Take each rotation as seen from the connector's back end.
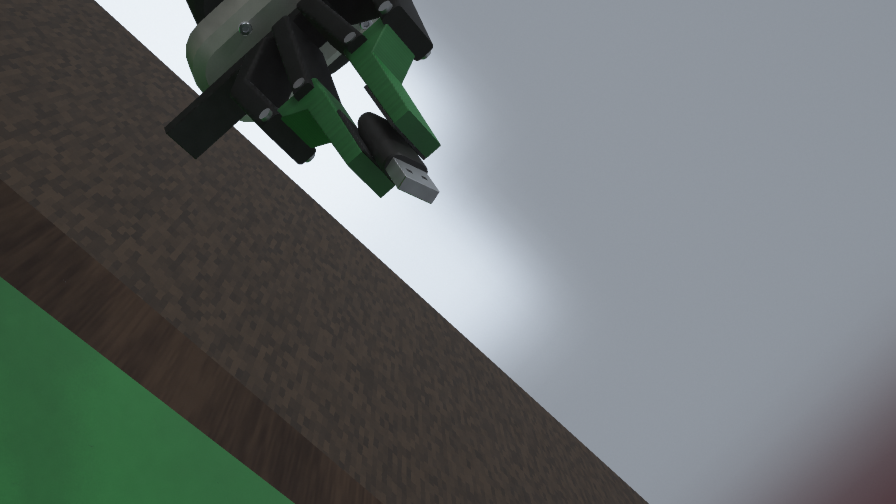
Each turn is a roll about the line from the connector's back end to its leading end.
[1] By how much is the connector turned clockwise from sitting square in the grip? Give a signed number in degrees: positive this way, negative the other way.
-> +18

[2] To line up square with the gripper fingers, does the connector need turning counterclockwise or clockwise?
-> Counterclockwise

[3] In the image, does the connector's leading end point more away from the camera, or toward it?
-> Toward
